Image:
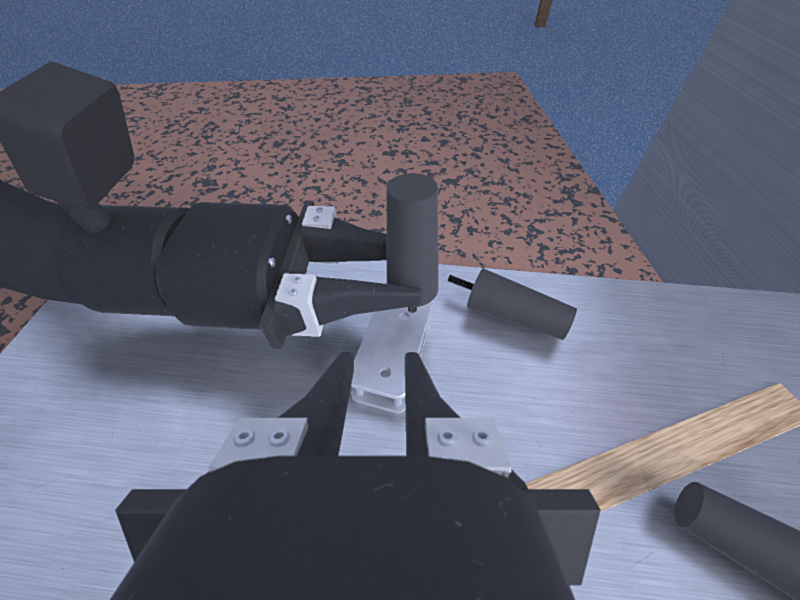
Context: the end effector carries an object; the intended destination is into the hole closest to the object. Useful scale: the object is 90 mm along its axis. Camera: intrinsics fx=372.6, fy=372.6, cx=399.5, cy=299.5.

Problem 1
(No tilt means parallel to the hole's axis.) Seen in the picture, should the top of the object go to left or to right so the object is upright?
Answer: right
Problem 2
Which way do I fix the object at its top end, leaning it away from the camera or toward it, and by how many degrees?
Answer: Toward the camera, 3°
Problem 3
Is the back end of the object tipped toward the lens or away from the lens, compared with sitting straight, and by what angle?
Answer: Away from the lens, 3°
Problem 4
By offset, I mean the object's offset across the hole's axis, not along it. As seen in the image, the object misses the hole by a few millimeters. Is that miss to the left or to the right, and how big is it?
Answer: To the right, 5.1 mm
